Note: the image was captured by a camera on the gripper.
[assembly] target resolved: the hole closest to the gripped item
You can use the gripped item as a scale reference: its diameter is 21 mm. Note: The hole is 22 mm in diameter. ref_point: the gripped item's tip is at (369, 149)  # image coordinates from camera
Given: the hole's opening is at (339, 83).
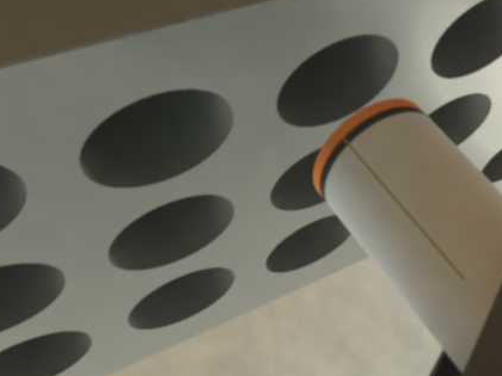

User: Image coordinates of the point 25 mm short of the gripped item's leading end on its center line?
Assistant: (463, 257)

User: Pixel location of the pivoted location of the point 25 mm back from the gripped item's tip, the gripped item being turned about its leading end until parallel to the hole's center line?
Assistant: (450, 277)

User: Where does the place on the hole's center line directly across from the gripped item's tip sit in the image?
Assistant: (375, 138)

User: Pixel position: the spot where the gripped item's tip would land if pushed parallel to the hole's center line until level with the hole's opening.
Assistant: (334, 95)

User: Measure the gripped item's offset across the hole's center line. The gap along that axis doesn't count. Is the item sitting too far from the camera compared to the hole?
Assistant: Yes

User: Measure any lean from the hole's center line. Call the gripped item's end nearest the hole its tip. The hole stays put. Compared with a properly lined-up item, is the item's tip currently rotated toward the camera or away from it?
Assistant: The tip is rotated 9° away from the camera.

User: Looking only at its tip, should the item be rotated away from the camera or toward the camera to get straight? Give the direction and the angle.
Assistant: Toward the camera, 9°

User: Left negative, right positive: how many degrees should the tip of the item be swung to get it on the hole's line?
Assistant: 7°
